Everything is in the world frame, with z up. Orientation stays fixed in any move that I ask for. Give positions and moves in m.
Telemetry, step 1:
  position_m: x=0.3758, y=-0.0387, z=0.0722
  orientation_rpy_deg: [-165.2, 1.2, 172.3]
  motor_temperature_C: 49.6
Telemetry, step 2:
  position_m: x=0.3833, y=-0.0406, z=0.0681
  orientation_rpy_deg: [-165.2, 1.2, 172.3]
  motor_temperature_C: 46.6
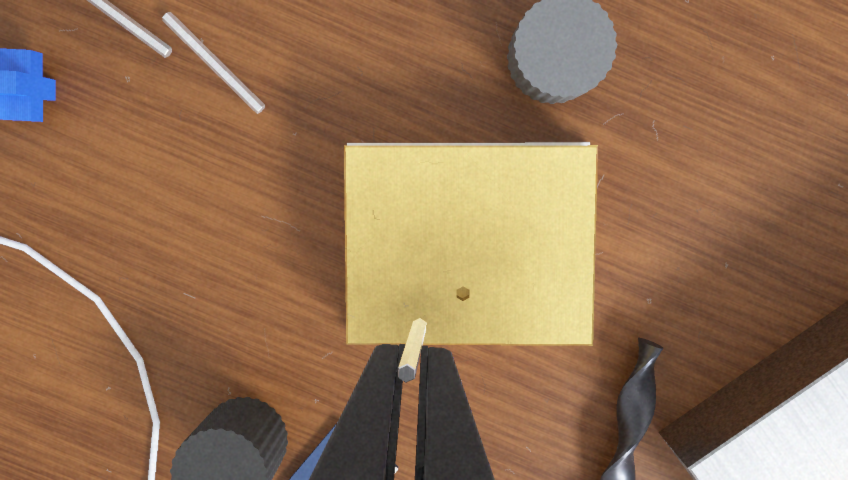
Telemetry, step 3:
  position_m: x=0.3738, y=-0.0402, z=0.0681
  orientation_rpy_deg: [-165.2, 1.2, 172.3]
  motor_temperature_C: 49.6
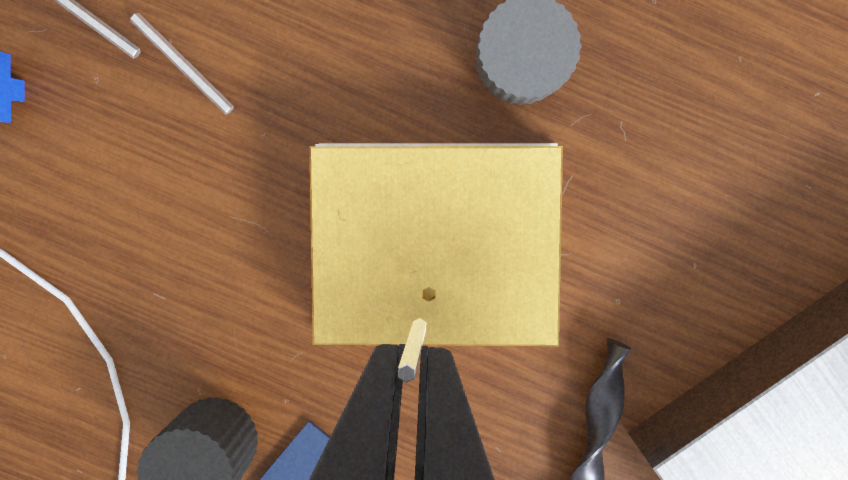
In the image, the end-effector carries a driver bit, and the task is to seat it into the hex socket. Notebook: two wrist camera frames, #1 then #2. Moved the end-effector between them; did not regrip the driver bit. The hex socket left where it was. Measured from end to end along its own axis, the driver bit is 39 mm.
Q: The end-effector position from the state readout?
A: x=0.3738, y=-0.0402, z=0.0681
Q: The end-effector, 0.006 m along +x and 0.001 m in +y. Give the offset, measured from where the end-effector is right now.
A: x=0.0060, y=0.0010, z=0.0000
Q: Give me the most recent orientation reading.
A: [-165.2, 1.2, 172.3]
